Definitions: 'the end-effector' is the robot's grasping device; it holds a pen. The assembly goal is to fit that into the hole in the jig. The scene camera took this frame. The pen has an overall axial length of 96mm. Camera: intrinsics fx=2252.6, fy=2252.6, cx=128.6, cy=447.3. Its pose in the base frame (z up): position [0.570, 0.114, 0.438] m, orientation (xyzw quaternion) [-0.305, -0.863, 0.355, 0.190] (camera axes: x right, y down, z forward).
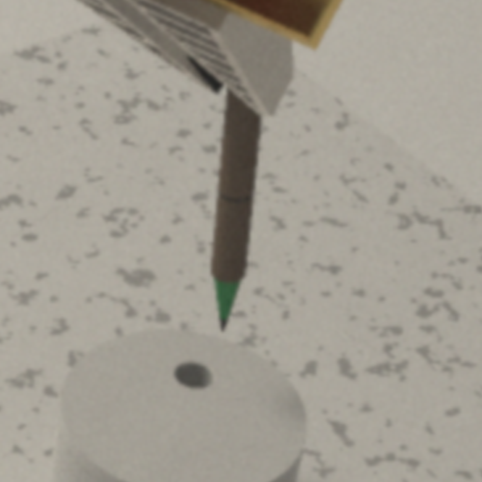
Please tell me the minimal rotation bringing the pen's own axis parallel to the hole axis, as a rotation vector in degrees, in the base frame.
[-4, -1, 0]
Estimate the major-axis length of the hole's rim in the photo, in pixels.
39
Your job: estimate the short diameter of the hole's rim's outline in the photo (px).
25
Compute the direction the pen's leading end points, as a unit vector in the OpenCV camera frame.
[-0.05, 0.76, 0.65]
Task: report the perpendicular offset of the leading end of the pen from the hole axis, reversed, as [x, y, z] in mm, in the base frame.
[2.3, -4.8, 0.0]
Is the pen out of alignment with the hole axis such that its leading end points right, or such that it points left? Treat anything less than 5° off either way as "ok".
ok
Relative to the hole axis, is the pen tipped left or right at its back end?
Left
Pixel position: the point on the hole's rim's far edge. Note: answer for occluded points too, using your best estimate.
(197, 362)
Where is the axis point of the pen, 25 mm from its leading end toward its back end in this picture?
(230, 252)
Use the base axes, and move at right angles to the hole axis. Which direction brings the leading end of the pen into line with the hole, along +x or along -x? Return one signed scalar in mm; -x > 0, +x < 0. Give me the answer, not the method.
-2.3
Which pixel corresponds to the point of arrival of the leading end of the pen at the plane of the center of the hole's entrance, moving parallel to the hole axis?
(213, 381)
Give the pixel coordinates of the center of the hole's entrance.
(194, 375)
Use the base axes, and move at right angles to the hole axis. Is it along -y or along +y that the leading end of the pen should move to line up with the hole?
-y
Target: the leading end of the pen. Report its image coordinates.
(222, 330)
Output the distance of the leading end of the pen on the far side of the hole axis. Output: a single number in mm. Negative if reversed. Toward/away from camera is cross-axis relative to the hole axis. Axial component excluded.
-1.4
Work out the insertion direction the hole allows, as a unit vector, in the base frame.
[0.00, 0.00, -1.00]
